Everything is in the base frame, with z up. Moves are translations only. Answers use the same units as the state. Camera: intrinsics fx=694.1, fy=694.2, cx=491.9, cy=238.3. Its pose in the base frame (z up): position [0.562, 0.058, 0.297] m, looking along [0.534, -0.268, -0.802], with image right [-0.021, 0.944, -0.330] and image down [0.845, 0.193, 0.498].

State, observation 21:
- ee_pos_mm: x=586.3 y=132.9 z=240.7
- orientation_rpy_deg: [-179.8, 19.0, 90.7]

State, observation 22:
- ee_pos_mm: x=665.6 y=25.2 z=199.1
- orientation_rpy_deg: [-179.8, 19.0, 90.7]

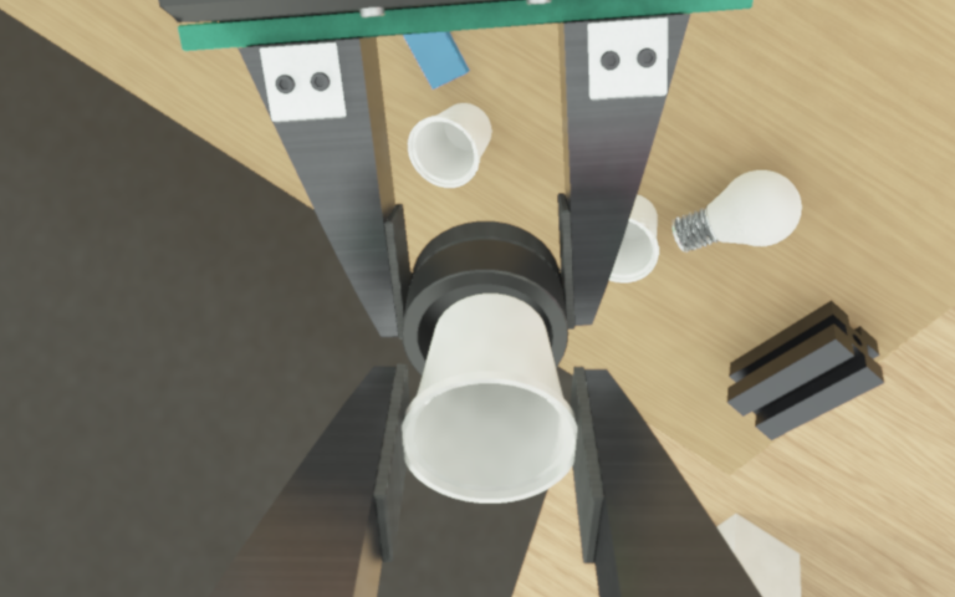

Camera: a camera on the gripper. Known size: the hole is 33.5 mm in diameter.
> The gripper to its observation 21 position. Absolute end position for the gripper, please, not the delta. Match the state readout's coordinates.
x=586.3 y=132.9 z=240.7
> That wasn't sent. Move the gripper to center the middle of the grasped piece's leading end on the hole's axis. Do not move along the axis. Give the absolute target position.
x=673.0 y=24.0 z=199.5
